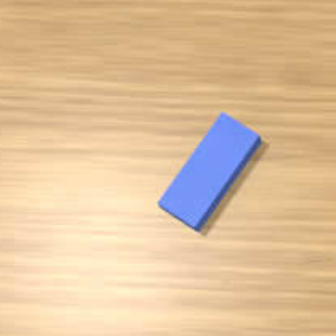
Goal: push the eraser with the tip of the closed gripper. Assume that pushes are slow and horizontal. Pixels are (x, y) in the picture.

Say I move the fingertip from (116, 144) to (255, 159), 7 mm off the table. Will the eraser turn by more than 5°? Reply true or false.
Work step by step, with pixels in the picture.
In the picture, it goes mostly right.
The center of mass is at (210, 172).
The push's line passes above the center of mass.
Pushing right, above the center of mass, turns it clockwise.
Answer: true
